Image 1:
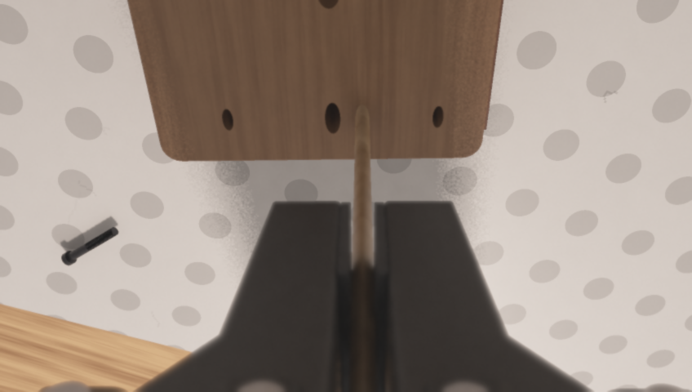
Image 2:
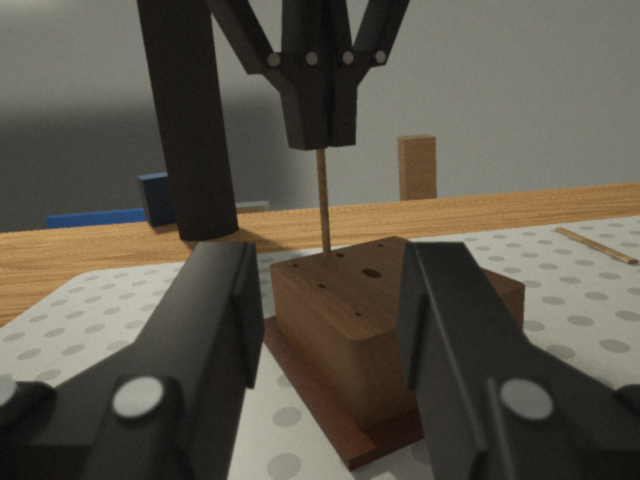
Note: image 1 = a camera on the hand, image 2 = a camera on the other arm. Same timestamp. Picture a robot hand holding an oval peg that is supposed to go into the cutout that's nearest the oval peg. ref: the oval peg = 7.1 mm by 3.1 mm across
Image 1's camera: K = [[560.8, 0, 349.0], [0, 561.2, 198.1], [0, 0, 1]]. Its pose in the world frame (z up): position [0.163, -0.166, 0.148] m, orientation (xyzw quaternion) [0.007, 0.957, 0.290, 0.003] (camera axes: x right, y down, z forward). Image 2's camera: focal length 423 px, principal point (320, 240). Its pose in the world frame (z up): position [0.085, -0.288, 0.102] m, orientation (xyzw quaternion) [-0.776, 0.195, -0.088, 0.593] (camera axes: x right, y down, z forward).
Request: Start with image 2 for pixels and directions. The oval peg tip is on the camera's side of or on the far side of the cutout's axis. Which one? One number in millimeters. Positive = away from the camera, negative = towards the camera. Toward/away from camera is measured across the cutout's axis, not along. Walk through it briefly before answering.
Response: Image 2: tip at (327, 257), cutout at (339, 255)
Image 1: tip at (362, 119), cutout at (332, 118)
Let g be the gap along the axis, d the offset away from image 2's camera, and s the offset to the right in image 2
s ≈ -6.1 mm
In image 2 it looks -0.5 mm out along the axis: 0.95 g + 0.32 d = -0.5
In image 1 it looks -0.2 mm out along the axis: 0.43 g + 0.85 d - 0.3 s = -0.2
Solving: g = 0.3 mm, d = -2.6 mm
Answer: -2.6
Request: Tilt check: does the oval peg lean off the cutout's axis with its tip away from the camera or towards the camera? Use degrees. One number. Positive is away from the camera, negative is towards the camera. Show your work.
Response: If it were straight, the oval peg would be seen about 71° from end-on
It's seen about 70° from end-on
Its rear end leans 71 - 70 = 1° towards the camera, so its tip points away from the camera
Answer: 1
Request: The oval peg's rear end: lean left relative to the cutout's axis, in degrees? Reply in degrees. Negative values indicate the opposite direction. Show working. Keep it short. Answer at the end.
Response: Tip at (327, 257)
50 mm back along its center line: (320, 152)
If it were straight, that would be at (317, 152)
The difference has a component of 3.3 px right
At about 2.24 px/mm, that's 3.3 / 2.24 = 1.5 mm
Its rear end leans asin(1.5 / 50) = 2° that way, so its tip points left
Answer: -2
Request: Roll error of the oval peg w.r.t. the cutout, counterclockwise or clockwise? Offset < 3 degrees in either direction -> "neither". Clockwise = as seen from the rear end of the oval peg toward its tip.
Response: neither
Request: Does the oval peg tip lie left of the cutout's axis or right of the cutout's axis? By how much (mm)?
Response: left, 6.1 mm
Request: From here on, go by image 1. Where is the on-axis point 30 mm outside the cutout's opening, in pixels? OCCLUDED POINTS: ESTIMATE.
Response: (328, 193)
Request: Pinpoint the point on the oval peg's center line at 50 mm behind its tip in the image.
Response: (362, 260)
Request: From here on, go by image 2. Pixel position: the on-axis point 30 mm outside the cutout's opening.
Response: (334, 194)
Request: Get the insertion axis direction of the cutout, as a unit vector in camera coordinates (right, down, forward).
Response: [0.09, 0.96, 0.28]
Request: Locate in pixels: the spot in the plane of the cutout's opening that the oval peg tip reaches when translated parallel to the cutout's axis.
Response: (327, 258)
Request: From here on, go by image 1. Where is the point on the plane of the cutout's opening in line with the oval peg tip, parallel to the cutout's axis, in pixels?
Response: (362, 119)
